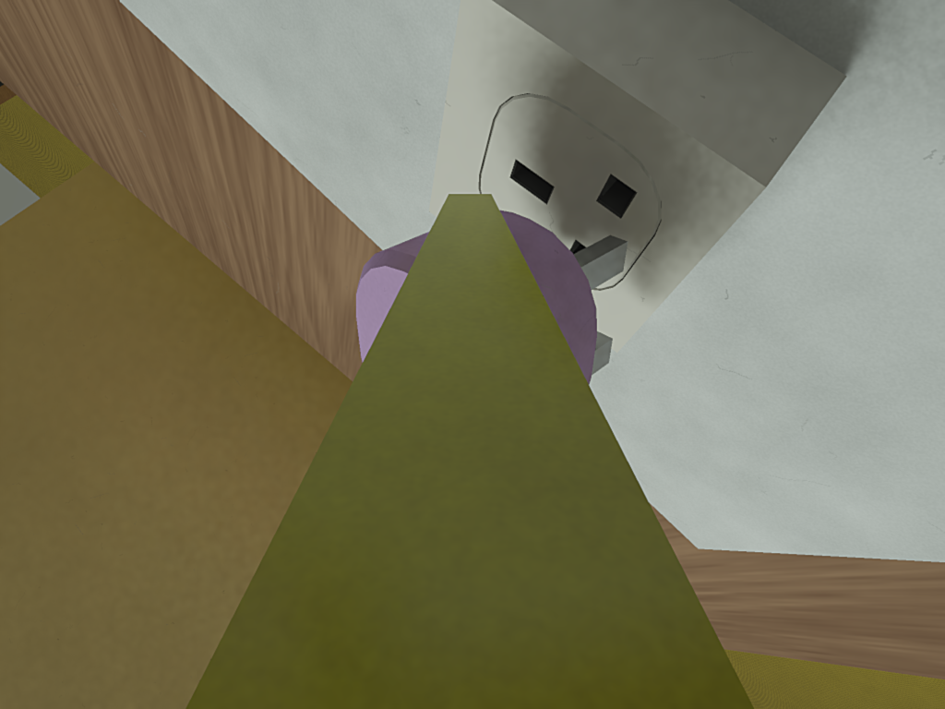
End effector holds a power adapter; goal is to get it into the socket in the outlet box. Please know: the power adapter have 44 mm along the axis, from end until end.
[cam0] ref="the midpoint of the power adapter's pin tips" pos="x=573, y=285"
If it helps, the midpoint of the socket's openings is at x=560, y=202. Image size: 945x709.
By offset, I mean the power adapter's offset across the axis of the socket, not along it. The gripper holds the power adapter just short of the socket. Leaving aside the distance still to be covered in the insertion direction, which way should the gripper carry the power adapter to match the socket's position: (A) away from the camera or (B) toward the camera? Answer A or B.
B

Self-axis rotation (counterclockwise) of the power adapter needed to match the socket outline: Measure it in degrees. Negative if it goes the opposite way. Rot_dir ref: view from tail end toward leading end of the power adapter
-27.0

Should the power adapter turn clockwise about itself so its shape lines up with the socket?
Yes

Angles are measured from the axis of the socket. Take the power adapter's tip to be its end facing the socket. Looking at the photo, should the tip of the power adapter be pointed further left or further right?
It should be pointed further left.

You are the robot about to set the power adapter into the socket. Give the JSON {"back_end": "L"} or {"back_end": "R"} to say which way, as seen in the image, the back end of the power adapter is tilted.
{"back_end": "L"}

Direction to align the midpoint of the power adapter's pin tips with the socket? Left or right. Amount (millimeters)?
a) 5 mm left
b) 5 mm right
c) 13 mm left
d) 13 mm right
c

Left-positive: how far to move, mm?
13 mm

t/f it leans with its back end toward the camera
true
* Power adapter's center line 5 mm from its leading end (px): x=558, y=293
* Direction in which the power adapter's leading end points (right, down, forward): [0.71, -0.41, 0.58]
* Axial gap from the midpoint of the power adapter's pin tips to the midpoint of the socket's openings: 9 mm
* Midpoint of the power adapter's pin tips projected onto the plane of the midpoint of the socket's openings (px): x=595, y=258
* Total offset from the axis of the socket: 15 mm
